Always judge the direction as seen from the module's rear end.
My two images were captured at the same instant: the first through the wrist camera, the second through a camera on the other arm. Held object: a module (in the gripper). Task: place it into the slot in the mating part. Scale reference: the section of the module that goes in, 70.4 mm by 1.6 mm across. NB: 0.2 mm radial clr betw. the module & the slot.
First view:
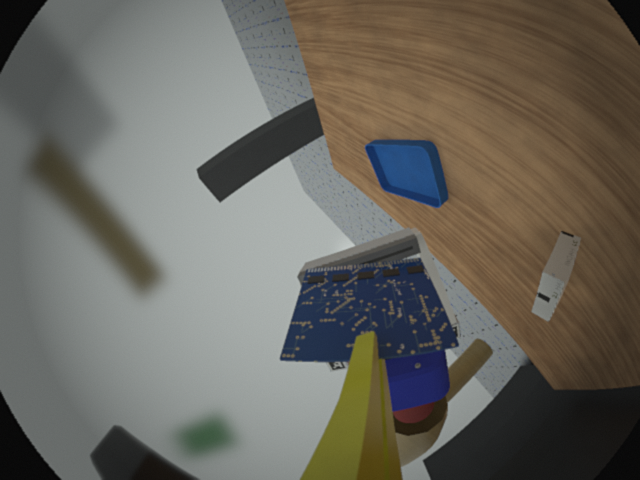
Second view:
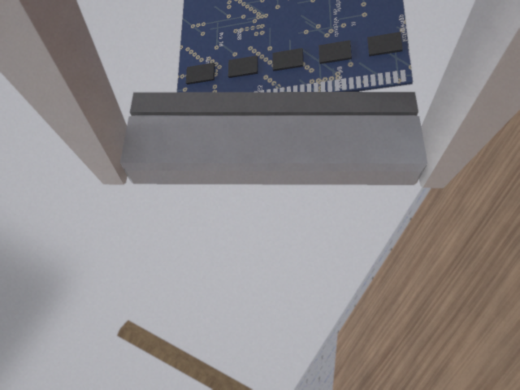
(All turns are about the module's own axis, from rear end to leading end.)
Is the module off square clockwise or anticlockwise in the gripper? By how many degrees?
19 degrees clockwise

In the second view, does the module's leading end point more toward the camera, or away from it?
Toward
